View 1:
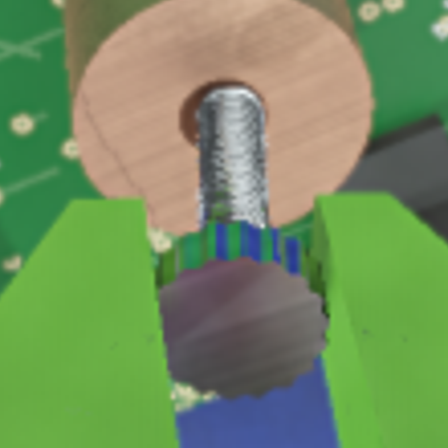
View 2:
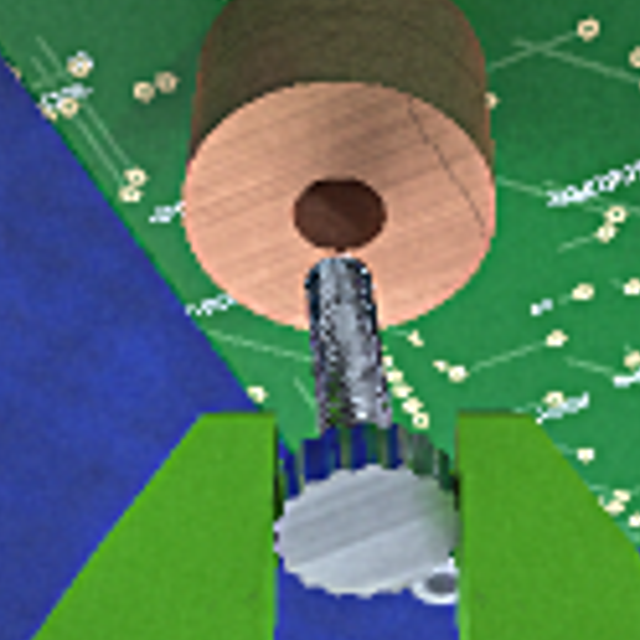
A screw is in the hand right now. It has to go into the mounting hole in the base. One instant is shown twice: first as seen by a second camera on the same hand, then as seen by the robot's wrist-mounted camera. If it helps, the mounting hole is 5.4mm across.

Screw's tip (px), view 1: x=231, y=114
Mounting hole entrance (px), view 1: x=223, y=117
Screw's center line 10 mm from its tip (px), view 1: x=234, y=216
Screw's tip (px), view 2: x=338, y=280
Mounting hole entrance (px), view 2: x=339, y=215
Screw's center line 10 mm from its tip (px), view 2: x=352, y=398
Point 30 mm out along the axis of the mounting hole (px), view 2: x=330, y=622
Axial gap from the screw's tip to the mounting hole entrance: 3.1 mm
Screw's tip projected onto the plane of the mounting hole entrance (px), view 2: x=338, y=245
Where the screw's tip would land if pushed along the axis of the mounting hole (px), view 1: x=225, y=85
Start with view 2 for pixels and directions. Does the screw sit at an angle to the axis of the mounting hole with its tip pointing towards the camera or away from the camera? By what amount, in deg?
1 deg away
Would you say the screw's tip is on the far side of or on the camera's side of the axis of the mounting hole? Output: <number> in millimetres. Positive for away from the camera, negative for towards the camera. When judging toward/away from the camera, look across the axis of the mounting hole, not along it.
+2.2
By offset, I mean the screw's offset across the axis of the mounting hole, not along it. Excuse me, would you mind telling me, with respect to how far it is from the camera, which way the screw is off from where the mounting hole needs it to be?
Too far from the camera
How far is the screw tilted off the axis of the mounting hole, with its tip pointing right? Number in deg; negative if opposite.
-5
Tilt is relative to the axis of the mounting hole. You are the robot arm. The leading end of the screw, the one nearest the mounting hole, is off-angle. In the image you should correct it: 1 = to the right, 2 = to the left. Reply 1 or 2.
1
